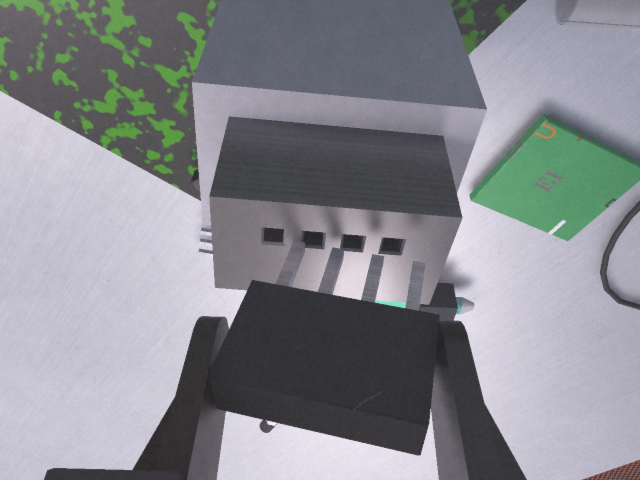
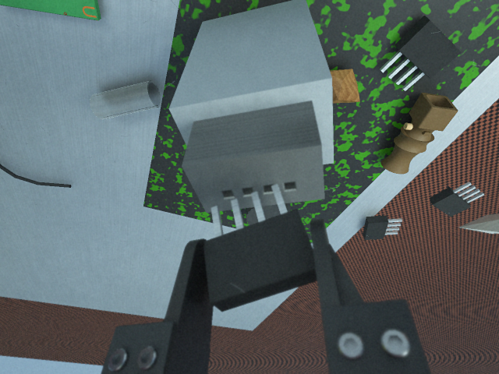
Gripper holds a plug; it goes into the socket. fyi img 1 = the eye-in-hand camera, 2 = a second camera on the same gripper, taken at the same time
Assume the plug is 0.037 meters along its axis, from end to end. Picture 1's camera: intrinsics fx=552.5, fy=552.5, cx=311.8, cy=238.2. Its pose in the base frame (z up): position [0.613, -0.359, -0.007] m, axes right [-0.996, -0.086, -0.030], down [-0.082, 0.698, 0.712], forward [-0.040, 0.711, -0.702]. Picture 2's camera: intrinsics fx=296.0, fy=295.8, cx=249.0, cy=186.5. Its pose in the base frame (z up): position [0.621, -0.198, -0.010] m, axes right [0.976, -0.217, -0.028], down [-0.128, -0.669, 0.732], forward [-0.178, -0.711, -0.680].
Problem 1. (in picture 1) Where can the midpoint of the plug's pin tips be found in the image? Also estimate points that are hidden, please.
(357, 256)
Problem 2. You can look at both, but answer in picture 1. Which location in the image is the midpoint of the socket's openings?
(333, 241)
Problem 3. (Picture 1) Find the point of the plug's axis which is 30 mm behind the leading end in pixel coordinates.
(323, 380)
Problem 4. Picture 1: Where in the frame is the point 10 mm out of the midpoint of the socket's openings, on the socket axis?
(332, 279)
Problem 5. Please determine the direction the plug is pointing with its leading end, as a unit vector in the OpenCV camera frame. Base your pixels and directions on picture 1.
[0.24, -0.64, 0.73]
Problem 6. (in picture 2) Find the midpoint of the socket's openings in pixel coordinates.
(258, 190)
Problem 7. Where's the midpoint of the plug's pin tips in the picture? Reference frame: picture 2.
(244, 197)
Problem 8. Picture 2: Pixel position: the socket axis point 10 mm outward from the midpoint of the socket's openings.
(257, 211)
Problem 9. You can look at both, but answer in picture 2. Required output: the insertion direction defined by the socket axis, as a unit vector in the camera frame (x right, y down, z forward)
[0.03, -0.73, 0.68]
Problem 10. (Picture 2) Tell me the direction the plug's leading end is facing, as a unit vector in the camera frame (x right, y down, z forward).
[-0.20, -0.72, 0.66]
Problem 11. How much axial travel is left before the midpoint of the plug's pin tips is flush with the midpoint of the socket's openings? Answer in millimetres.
3.0 mm
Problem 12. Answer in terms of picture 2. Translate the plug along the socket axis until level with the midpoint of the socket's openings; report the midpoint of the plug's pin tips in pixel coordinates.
(245, 191)
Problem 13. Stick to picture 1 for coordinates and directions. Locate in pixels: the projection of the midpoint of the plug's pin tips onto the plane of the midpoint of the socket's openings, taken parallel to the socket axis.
(357, 245)
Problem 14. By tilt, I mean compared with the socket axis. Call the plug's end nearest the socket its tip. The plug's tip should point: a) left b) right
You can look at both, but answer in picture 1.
a
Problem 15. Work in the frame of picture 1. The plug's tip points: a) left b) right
b
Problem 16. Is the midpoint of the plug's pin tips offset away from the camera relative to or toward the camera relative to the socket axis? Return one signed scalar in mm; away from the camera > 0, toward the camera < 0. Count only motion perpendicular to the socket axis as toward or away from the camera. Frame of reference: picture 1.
1.1
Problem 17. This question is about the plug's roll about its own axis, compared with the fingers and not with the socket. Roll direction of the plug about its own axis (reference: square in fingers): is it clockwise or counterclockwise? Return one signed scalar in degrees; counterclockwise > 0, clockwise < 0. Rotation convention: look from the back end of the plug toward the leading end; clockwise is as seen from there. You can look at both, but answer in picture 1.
-1
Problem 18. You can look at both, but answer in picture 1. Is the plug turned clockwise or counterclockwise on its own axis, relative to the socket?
counterclockwise
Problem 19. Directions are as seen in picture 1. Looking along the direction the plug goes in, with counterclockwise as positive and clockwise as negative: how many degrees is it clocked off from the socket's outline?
5°
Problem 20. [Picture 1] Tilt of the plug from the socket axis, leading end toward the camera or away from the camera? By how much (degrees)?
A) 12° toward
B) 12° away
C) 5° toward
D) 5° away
D
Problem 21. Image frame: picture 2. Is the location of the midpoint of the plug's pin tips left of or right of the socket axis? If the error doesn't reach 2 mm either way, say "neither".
left
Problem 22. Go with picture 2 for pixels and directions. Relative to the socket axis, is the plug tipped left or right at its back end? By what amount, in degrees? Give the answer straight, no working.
right, 13°
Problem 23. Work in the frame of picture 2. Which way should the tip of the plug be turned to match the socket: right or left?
Right
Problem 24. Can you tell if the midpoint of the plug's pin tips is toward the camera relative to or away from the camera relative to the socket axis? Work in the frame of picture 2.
away
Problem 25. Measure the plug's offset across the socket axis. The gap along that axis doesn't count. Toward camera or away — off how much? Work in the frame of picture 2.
0.8 mm away from the camera.
